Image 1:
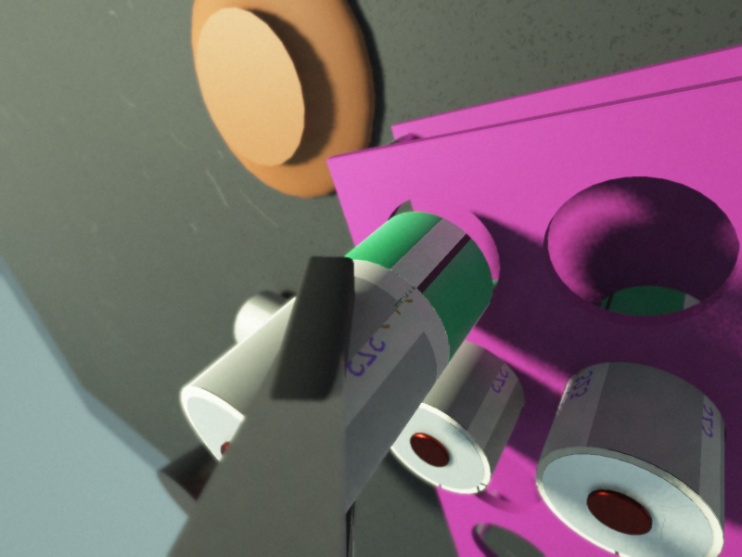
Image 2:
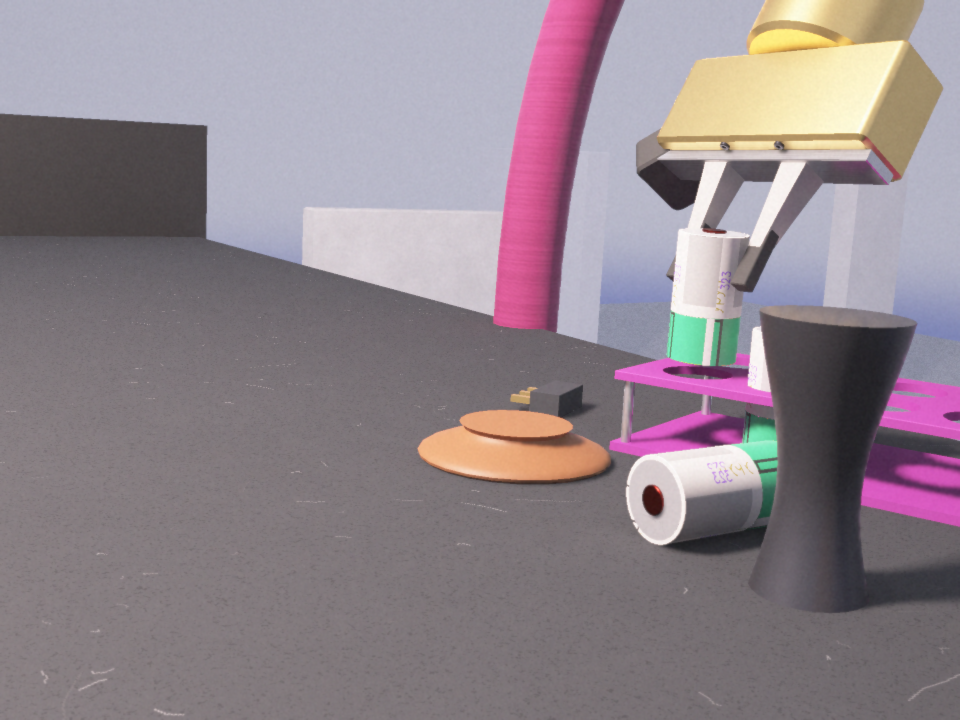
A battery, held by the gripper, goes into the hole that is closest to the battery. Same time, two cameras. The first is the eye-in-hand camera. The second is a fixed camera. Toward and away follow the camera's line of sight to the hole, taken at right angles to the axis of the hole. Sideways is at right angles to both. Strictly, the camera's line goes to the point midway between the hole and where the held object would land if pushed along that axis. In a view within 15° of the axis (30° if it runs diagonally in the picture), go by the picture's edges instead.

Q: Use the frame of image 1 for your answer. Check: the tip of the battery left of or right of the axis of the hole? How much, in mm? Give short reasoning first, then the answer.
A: Leading end at (430, 270), hole at (437, 256)
Gap along the axis ≈ 6.8 mm
Pushed straight in, it lands at (442, 258)
Its miss has a component of 4.7 px right
Scale that way ≈ 3.81 px/mm
Offset = 4.7 / 3.81 = 1.2 mm
So: right, 1.2 mm

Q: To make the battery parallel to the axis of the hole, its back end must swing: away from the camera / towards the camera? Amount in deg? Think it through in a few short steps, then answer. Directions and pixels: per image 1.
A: Leading end at (430, 270)
30 mm back along its center line: (361, 345)
If it were straight, that would be at (363, 342)
The difference has a component of 4.0 px away from the camera
At about 2.8 px/mm, that's 4.0 / 2.8 = 1.4 mm
Its back end leans asin(1.4 / 30) = 3° that way, so its leading end points towards the camera
So: towards, 3 degrees
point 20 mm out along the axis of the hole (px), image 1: (399, 296)
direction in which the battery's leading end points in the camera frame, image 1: [0.57, -0.53, 0.63]
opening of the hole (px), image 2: (697, 372)
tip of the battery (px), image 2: (700, 358)
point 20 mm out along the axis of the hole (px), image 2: (701, 331)
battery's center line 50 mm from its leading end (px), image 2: (711, 255)
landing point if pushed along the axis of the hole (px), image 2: (699, 372)

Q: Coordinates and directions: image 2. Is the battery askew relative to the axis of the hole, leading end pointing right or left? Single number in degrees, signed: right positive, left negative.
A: -1
